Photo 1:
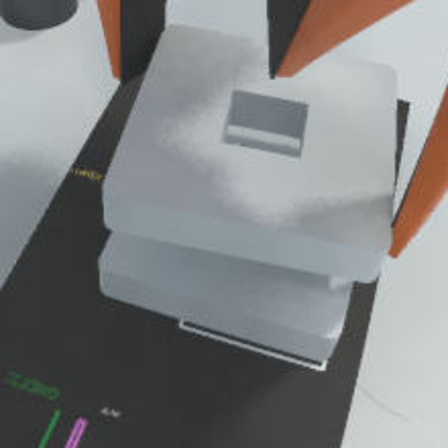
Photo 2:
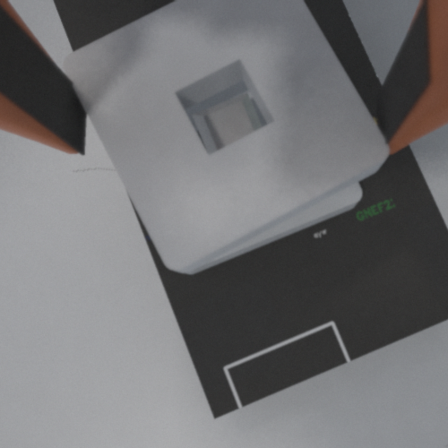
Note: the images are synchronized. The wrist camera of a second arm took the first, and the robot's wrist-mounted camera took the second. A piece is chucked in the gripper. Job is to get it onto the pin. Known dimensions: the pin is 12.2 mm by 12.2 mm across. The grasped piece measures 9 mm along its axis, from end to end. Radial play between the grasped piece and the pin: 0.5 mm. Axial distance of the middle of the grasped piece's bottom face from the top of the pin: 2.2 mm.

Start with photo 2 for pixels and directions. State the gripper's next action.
Twist the piece 6° clockwise, as seen from its top. Then push it straight on.
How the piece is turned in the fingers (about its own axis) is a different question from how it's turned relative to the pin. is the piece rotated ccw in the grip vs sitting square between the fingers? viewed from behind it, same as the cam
yes
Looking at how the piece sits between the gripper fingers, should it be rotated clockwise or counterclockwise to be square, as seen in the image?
Clockwise
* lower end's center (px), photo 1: (259, 157)
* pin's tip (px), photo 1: (257, 166)
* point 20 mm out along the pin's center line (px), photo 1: (273, 80)
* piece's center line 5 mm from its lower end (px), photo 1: (263, 137)
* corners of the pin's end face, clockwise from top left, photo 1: (241, 144), (285, 156), (274, 189), (228, 176)
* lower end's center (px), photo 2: (229, 123)
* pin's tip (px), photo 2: (230, 126)
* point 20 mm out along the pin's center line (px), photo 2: (218, 82)
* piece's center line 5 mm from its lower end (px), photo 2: (226, 114)
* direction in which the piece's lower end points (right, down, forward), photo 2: [0.00, 0.12, 0.99]
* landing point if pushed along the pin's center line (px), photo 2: (230, 127)
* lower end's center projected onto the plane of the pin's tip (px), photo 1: (257, 166)
